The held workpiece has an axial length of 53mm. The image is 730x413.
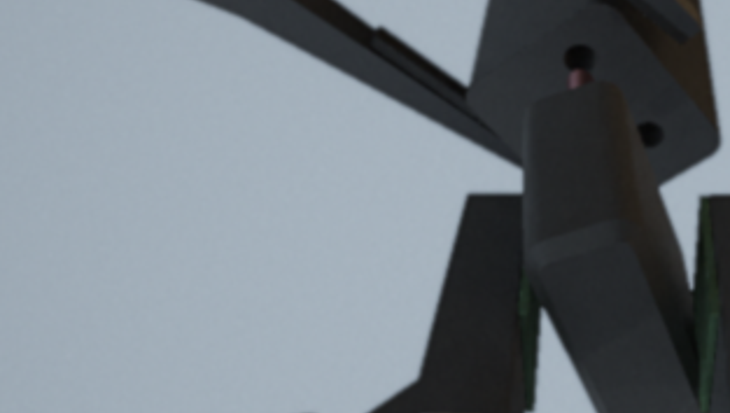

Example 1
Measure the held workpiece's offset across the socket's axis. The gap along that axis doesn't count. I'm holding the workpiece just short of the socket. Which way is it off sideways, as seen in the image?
Left.

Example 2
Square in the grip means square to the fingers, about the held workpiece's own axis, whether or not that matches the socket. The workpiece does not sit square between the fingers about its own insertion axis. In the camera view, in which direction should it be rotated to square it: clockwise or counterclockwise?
Clockwise

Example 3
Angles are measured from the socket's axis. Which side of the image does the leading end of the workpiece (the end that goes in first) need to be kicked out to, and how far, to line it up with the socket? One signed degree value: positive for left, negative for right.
-4.2°

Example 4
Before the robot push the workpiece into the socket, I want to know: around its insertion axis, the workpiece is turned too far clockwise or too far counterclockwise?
Too far clockwise

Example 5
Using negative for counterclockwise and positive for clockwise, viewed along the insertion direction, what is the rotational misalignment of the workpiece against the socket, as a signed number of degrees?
+18.6°

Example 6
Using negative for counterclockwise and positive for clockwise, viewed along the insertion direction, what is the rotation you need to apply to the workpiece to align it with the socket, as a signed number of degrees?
-18.6°

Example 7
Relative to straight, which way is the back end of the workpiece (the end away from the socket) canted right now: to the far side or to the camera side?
Camera side

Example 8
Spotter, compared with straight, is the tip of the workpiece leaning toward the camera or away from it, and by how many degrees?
Away from the camera, 3.2°
